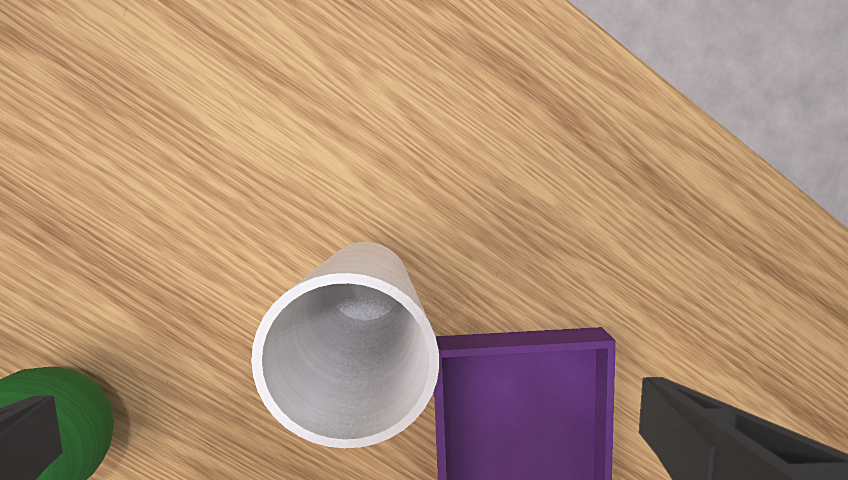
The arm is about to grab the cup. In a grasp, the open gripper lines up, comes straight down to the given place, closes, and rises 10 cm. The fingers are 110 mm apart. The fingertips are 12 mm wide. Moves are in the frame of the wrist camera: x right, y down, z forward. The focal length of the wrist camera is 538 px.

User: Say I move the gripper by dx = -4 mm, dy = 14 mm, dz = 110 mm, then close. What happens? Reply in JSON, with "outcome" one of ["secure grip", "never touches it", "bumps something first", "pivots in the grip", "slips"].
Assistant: {"outcome": "secure grip"}

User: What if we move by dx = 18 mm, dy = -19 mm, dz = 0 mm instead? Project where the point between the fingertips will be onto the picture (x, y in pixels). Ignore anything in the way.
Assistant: [451, 315]
